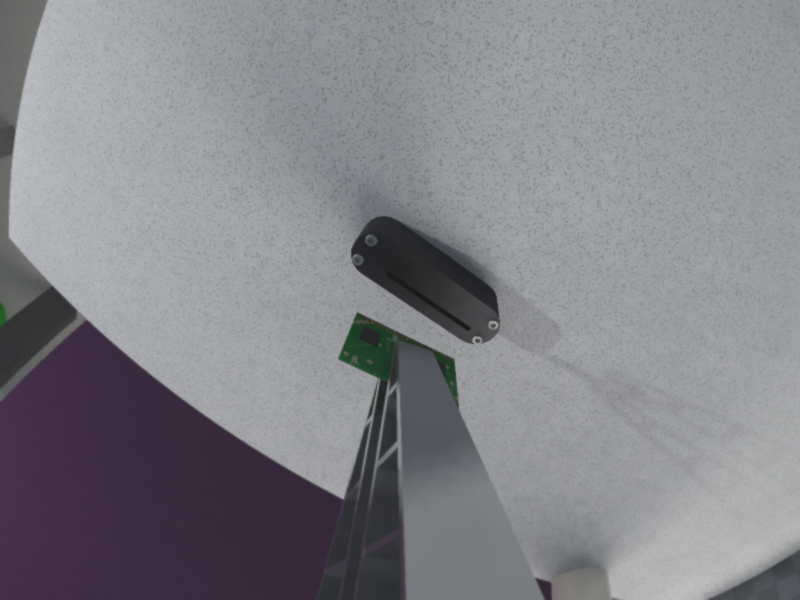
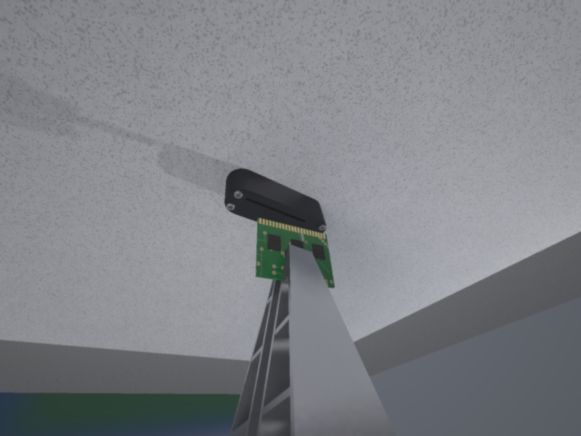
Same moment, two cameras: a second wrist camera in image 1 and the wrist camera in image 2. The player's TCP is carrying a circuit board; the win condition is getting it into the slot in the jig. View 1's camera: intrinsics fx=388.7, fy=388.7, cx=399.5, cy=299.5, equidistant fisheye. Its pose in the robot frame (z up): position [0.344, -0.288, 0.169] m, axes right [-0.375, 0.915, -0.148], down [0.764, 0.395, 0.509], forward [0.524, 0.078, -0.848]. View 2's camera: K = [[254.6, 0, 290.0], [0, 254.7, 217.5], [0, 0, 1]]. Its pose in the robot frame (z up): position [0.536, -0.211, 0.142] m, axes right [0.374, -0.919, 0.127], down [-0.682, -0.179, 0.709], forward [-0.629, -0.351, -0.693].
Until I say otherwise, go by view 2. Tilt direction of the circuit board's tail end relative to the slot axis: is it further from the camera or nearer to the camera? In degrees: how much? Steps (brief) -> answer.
If it were straight, the circuit board would be seen about 48° from end-on
It's seen about 56° from end-on
Its tail end leans 56 - 48 = 8° further from the camera, so its leading end points nearer to the camera
So: further, 8°
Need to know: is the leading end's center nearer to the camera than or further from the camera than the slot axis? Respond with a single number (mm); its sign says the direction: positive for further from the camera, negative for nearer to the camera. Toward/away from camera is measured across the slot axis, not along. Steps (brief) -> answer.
View 2: leading end at x=293, y=226, slot at x=277, y=211
View 1: leading end at x=406, y=337, slot at x=430, y=302
Let g be the gap along the axis, d the offset away from view 2's camera, and s the offset to the right in view 2
s ≈ 8.5 mm
In view 2 it looks 10.4 mm out along the axis: 0.7 g + 0.72 d - 0.03 s = 10.4
In view 1 it looks 15.5 mm out along the axis: 0.52 g - 0.84 d + 0.16 s = 15.5
Solving: g = 19.9 mm, d = -4.5 mm
So: -4.5
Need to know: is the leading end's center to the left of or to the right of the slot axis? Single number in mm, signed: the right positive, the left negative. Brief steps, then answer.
Leading end at x=293, y=226, slot at x=277, y=211
Gap along the axis ≈ 19.9 mm
Pushed straight in, it lands at x=289, y=204
Its miss has a component of 12.9 px to the right
Scale that way ≈ 1.53 px/mm
Offset = 12.9 / 1.53 = 8.4 mm
So: +8.4
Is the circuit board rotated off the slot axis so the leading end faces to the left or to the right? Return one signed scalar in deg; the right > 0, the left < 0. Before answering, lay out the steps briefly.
Leading end at x=293, y=226
10 mm back along its center line: x=294, y=241
If it were straight, that would be at x=296, y=239
The difference has a component of 1.6 px to the left
At about 1.76 px/mm, that's 1.6 / 1.76 = 0.9 mm
Its tail end leans asin(0.9 / 10) = 5° that way, so its leading end points to the right
So: +5
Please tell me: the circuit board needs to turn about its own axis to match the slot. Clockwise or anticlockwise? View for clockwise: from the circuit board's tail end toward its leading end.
clockwise
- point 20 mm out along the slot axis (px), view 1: x=425, y=328
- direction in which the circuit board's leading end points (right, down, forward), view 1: [0.07, -0.39, 0.92]
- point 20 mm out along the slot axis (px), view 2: x=280, y=234
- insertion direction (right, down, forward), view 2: [-0.13, -0.71, 0.69]
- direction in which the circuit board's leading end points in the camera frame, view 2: [-0.05, -0.81, 0.59]
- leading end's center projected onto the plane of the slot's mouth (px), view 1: x=412, y=311
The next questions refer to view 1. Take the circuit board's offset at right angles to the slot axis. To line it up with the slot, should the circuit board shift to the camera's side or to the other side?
the camera's side
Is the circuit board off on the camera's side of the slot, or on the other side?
the other side
